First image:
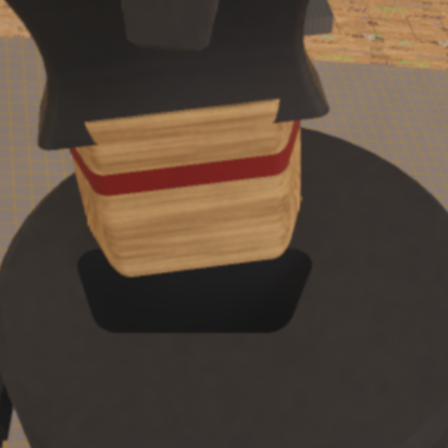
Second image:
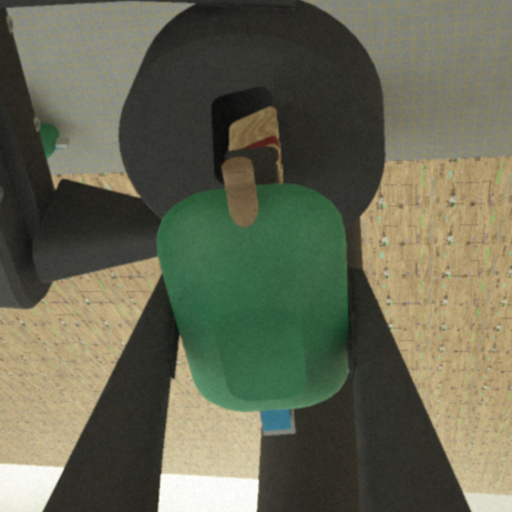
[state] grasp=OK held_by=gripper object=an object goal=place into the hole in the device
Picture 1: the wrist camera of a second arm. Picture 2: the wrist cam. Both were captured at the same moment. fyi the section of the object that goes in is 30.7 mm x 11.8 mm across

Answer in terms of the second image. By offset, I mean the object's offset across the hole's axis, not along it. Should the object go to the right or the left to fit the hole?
It should go to the left.
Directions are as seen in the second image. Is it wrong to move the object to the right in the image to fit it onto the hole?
Yes
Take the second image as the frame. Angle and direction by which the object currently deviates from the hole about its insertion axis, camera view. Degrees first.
7° counterclockwise
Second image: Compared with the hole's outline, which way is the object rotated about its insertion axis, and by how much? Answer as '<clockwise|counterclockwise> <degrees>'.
counterclockwise 7
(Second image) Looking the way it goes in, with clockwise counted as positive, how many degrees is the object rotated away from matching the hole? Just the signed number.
-7
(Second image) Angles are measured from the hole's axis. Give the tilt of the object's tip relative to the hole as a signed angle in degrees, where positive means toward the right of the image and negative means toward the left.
-6°
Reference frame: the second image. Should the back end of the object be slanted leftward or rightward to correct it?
It should be slanted leftward.
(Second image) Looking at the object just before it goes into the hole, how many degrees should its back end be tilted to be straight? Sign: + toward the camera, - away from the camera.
-5°
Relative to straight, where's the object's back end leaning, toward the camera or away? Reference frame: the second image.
It's leaning toward the camera.
